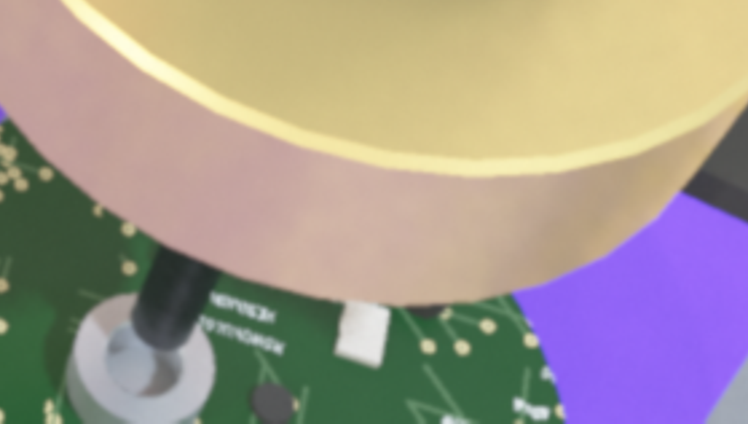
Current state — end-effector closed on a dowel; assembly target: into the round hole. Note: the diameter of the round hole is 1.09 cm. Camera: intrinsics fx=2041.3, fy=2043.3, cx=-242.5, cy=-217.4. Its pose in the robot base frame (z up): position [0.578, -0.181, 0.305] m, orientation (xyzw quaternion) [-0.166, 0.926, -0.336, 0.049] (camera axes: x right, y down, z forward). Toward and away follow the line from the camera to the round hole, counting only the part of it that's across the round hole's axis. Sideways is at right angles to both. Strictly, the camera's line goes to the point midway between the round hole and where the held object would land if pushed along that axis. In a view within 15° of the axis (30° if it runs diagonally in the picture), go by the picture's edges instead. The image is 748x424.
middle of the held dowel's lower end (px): (161, 322)
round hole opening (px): (144, 358)
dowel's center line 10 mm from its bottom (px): (177, 287)
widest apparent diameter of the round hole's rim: 80 px
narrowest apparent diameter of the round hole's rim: 69 px
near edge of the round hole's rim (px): (131, 391)
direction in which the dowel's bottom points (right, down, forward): [-0.08, 0.67, 0.74]

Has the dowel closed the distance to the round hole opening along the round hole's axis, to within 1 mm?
no
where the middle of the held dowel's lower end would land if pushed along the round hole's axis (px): (152, 345)

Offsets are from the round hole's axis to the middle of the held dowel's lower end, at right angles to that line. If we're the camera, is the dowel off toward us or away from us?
away from us

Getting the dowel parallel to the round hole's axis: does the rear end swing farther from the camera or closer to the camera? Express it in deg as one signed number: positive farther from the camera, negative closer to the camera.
-4

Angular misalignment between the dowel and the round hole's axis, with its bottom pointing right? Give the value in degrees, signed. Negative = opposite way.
-2

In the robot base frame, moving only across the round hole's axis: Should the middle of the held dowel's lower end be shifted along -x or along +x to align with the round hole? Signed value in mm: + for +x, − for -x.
+0.6

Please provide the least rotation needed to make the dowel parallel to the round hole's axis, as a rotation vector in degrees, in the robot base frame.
[-4, 2, 0]

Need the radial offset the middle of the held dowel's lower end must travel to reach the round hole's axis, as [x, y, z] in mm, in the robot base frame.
[0.6, 2.3, 0.0]
